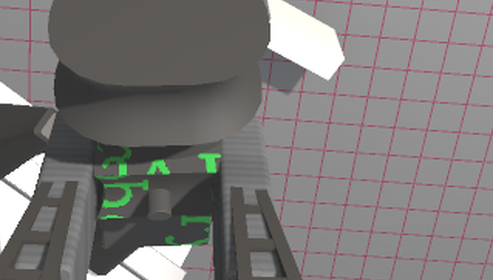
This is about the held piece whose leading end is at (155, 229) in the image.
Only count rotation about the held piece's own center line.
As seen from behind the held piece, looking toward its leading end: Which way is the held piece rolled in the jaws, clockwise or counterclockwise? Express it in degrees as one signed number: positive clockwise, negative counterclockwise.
-5

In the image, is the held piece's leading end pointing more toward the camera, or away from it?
Away

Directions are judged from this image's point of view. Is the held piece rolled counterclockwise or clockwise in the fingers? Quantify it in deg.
5° counterclockwise

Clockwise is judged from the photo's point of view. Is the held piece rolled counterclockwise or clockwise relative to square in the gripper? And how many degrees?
5° counterclockwise

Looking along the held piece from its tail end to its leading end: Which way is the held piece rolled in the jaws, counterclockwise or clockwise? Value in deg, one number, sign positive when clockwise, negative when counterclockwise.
-5
